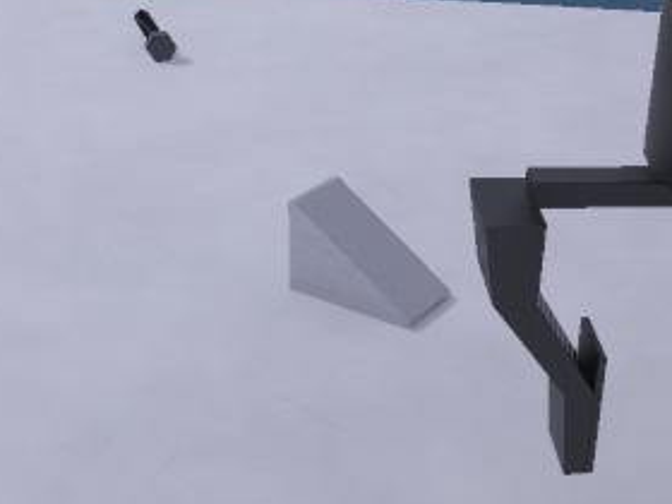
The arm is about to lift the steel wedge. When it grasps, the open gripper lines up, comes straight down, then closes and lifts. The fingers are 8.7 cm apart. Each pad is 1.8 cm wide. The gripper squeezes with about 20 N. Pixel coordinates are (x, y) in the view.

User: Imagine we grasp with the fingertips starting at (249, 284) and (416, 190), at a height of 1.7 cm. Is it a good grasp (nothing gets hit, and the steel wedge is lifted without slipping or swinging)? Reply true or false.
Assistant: true
